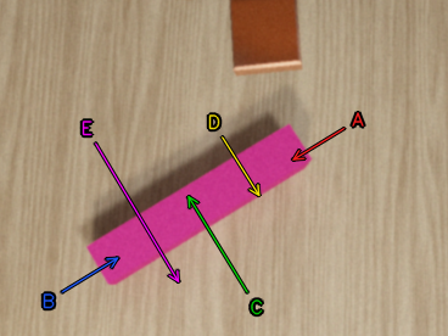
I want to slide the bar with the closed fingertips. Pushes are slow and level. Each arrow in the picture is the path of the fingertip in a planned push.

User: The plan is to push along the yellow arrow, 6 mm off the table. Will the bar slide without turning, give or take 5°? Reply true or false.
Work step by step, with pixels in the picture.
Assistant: The push goes from (222, 137) to (258, 195).
In the picture, it goes mostly down.
The center of mass is at (200, 205).
The push's line passes right of the center of mass.
Pushing down, right of the center of mass, turns it clockwise.
Answer: false
